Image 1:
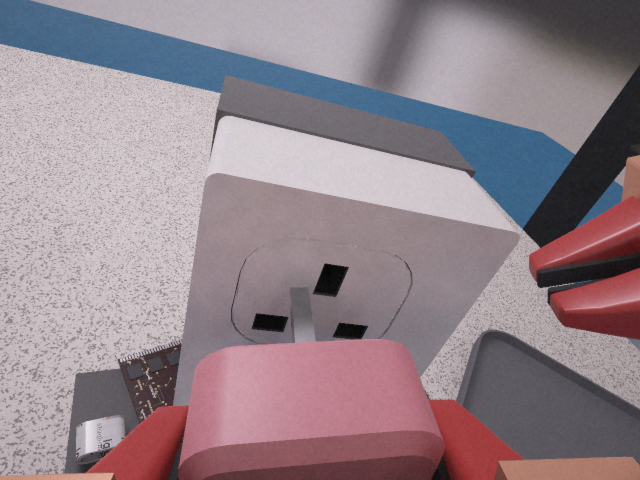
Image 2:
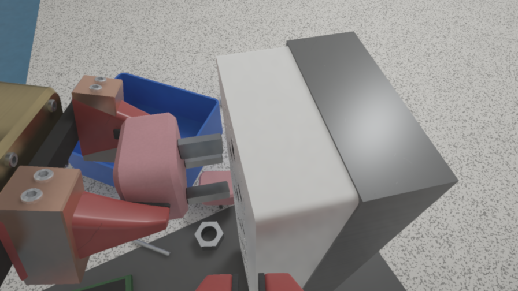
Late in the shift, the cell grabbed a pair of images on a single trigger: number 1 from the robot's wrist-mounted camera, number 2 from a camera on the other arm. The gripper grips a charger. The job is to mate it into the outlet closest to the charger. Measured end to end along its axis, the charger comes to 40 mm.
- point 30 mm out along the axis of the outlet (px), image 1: (339, 417)
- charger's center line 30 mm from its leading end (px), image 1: (309, 442)
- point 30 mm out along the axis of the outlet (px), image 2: (161, 173)
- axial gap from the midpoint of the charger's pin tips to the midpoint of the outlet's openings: 0.4 cm
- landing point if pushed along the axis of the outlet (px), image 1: (297, 309)
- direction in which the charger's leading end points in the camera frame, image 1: [-0.11, -0.57, 0.81]
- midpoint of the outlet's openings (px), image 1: (321, 302)
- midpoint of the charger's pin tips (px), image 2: (223, 156)
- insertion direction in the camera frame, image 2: [0.97, -0.18, 0.13]
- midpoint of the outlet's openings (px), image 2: (234, 160)
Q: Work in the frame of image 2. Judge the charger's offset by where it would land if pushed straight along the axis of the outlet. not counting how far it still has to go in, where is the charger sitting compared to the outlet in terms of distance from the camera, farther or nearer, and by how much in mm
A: farther, 6 mm
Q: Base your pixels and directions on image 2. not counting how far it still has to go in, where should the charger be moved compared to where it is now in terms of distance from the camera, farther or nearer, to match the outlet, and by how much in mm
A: nearer, 6 mm
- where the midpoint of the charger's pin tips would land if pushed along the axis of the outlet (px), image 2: (232, 154)
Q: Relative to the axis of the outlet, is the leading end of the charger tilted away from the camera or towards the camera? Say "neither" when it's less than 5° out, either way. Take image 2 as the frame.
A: neither
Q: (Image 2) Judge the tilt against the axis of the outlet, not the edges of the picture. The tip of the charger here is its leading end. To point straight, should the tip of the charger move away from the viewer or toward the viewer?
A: toward
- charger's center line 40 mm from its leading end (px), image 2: (128, 170)
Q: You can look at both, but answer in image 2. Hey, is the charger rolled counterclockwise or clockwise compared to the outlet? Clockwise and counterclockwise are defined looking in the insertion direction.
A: counterclockwise
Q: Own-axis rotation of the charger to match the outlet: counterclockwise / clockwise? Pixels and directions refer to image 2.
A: clockwise
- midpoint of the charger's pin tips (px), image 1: (298, 321)
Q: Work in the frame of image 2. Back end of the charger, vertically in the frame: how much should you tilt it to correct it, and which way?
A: 1.8°, down
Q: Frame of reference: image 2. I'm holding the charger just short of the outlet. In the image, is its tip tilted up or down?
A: Down
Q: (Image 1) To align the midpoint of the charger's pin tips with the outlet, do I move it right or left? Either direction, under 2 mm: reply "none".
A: right
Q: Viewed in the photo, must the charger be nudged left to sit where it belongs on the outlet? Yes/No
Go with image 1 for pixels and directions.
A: No
